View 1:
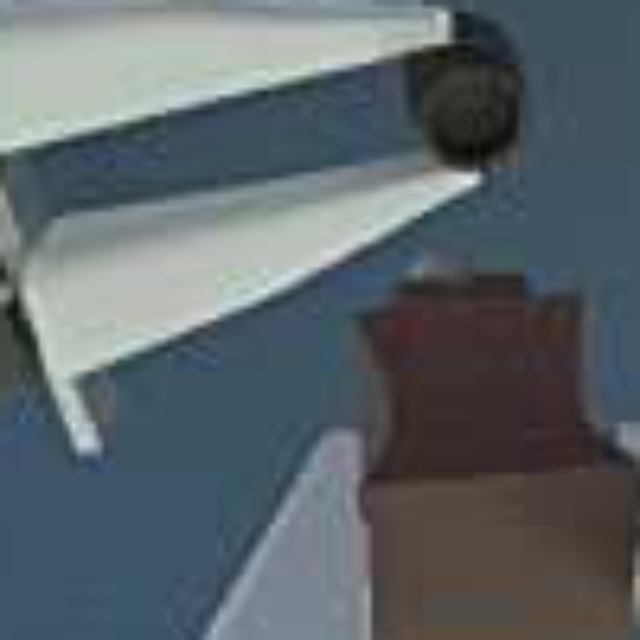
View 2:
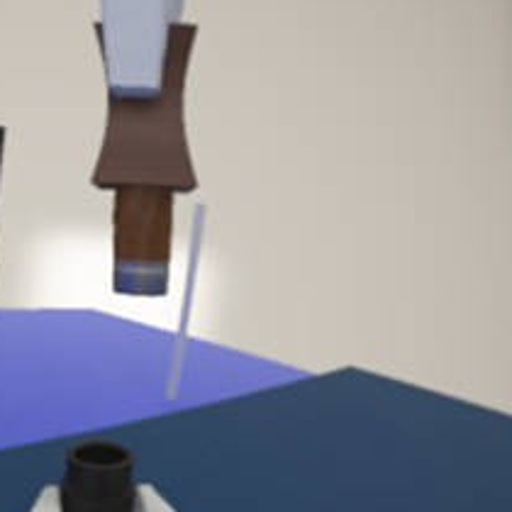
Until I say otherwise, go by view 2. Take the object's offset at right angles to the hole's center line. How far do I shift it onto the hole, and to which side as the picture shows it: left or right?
8.7 mm to the left
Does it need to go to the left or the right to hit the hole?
left
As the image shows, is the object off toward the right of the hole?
Yes
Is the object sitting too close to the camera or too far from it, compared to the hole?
Too close
